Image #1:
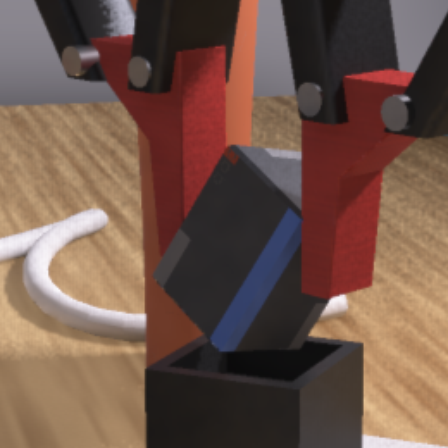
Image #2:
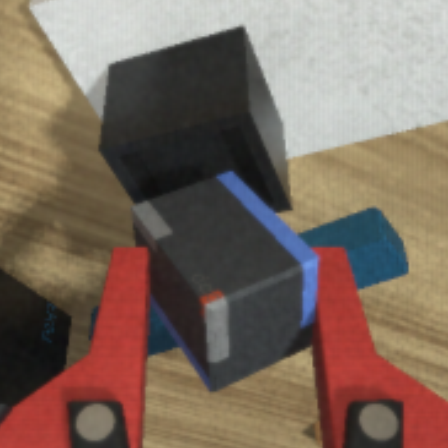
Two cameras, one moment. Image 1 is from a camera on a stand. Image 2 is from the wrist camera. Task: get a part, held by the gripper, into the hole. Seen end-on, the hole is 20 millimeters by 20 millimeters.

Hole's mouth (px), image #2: (199, 181)
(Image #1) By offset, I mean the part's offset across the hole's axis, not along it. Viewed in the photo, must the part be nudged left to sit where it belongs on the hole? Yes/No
No
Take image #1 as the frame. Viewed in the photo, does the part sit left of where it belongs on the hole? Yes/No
Yes
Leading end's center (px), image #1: (224, 315)
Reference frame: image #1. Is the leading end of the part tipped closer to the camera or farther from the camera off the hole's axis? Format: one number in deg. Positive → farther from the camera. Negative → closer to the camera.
12
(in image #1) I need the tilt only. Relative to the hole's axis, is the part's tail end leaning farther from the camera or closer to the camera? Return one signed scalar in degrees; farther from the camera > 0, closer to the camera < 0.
-12
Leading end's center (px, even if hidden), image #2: (184, 229)
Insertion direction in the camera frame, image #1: [-0.02, 0.97, 0.23]
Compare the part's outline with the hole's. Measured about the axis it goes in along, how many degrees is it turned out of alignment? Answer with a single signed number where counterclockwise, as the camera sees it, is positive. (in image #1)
-20 degrees
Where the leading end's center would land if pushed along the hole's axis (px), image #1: (225, 358)
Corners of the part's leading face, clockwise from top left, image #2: (133, 206), (226, 173), (228, 249), (142, 283)
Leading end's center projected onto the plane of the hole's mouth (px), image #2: (184, 197)
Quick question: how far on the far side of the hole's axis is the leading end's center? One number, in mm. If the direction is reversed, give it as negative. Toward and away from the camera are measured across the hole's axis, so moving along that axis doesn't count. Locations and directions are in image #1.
-1.1
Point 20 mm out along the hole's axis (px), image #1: (256, 226)
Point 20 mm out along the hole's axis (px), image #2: (199, 284)
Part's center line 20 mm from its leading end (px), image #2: (248, 307)
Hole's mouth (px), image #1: (257, 355)
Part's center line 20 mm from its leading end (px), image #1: (289, 208)
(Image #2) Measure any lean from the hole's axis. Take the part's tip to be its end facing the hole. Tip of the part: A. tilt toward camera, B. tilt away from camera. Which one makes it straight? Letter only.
A
